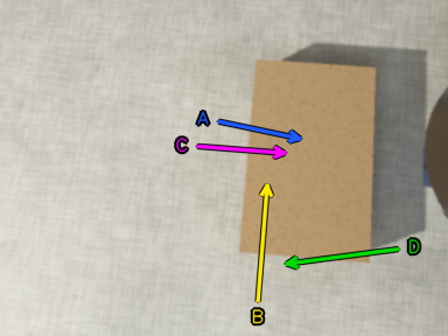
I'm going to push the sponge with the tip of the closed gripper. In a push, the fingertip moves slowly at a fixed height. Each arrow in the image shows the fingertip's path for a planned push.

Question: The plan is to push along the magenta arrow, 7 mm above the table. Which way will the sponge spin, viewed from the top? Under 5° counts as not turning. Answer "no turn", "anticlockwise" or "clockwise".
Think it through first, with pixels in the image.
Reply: The push goes from (198, 146) to (284, 153).
In the image, it goes mostly right.
The center of mass is at (308, 157).
The push's line passes through the center of mass.
Pushing right, through the center of mass, slides it with almost no turn.
Answer: no turn
